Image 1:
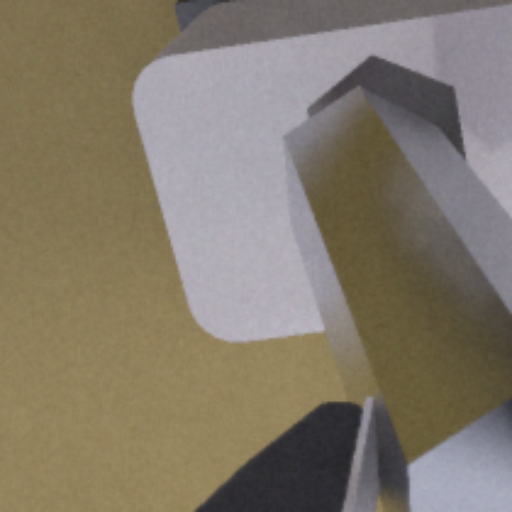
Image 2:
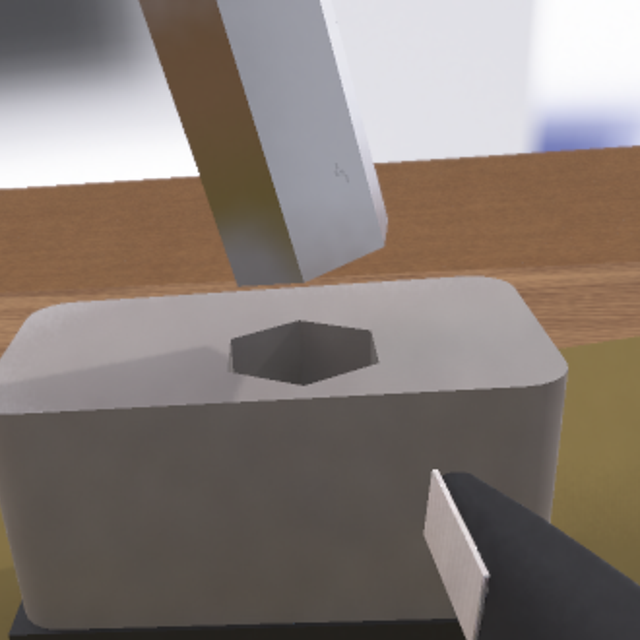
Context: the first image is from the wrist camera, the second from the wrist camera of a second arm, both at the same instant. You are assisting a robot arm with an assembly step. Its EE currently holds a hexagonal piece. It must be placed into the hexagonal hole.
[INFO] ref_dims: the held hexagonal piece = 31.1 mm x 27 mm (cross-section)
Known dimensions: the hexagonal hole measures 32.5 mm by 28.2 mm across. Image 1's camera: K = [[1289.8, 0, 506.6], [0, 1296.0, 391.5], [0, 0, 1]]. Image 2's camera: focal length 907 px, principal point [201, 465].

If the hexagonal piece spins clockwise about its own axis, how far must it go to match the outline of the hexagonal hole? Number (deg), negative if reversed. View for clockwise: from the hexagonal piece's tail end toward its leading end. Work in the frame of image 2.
-8
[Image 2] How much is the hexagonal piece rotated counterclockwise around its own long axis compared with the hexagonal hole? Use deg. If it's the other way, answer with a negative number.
-8
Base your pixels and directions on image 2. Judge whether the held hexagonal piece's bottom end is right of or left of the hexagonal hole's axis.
right
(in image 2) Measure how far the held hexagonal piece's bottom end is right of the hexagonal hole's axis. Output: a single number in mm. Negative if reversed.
3.0
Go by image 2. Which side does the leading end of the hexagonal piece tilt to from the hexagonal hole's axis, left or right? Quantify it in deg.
right, 14 degrees
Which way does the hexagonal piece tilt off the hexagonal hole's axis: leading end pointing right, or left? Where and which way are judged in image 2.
right
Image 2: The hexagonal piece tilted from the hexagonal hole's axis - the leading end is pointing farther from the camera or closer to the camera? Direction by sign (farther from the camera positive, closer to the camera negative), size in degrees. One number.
0
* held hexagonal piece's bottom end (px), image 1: [363, 174]
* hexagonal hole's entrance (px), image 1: [388, 139]
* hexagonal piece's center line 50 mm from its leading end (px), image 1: [415, 271]
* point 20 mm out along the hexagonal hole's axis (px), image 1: [379, 172]
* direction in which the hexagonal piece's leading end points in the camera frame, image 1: [-0.25, -0.42, 0.87]
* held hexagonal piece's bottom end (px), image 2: [313, 252]
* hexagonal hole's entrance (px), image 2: [301, 350]
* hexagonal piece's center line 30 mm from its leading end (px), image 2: [263, 86]
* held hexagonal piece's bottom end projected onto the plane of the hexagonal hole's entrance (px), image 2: [316, 349]
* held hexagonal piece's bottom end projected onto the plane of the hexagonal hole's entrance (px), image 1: [373, 142]
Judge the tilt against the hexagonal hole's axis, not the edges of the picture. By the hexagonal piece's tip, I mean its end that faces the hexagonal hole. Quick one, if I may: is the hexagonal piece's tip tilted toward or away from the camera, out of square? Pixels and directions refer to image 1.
Away
